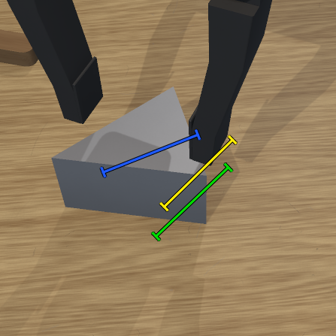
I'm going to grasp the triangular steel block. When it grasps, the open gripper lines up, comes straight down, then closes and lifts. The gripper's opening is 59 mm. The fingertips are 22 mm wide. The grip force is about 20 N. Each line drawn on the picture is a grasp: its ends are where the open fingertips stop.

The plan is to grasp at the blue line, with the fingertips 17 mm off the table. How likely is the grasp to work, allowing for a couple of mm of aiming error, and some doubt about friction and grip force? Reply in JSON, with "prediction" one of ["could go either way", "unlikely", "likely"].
{"prediction": "unlikely"}
